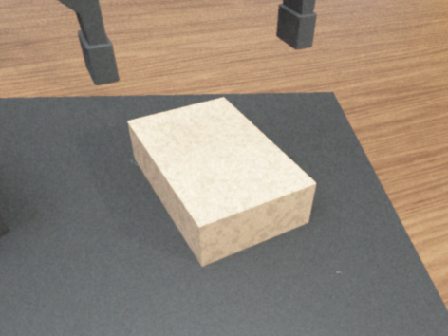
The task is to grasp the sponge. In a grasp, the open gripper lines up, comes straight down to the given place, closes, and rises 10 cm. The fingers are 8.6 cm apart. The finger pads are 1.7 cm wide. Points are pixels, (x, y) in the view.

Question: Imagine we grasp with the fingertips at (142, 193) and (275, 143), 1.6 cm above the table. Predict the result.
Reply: It's held firmly, and lifts cleanly.
